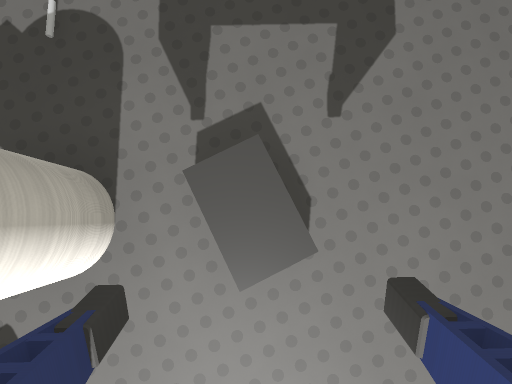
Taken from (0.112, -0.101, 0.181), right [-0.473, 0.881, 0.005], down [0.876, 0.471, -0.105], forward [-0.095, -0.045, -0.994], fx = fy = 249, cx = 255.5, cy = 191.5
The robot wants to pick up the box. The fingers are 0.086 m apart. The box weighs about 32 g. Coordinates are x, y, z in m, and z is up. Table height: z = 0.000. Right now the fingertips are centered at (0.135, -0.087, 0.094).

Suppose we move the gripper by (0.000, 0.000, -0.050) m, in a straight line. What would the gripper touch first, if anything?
Nothing

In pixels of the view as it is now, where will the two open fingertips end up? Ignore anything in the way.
(175, 270) and (336, 266)

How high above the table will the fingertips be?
0.045 m

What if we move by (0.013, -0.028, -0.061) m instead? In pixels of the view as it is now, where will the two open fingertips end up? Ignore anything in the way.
(127, 263) and (275, 260)

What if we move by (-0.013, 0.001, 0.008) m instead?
(140, 273) and (420, 265)
